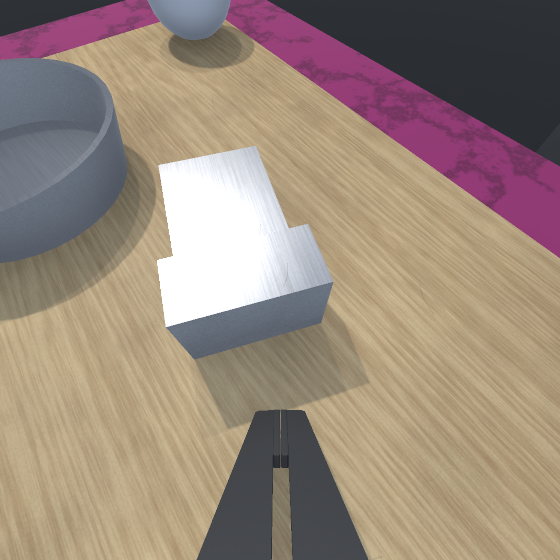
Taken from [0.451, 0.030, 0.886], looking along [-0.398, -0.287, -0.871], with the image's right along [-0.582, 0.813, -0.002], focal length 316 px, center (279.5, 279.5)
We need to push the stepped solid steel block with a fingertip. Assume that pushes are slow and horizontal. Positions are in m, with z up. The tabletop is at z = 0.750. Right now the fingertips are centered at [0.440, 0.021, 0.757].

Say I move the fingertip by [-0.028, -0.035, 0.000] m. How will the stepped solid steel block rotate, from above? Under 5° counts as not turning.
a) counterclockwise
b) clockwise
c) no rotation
c

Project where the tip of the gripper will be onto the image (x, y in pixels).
[252, 310]

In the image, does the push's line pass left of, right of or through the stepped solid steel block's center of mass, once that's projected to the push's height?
Through it

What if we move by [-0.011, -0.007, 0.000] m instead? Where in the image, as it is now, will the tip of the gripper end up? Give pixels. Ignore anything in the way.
[281, 380]

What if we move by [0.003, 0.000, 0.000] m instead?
[275, 422]
